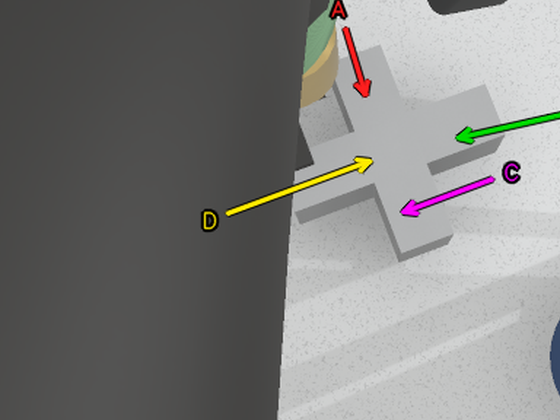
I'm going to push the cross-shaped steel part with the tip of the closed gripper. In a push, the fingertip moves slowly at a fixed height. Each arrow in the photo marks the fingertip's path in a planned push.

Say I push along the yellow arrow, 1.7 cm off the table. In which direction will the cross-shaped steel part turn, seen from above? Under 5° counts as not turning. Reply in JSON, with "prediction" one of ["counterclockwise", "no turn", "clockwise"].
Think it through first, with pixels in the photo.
The push goes from [228, 213] to [369, 161].
In the photo, it goes mostly right.
The center of mass is at [389, 156].
The push's line passes through the center of mass.
Pushing right, through the center of mass, slides it with almost no turn.
Answer: {"prediction": "no turn"}
